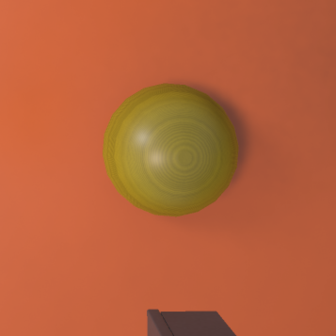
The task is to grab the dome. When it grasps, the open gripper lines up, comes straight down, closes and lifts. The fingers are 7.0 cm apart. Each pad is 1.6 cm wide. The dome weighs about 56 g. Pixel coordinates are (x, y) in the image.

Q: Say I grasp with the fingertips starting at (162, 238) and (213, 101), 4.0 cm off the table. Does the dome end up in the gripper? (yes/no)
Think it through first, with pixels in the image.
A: Way in: clear.
Between the pads: nothing. They close 0.4 cm short of it.
Answer: no
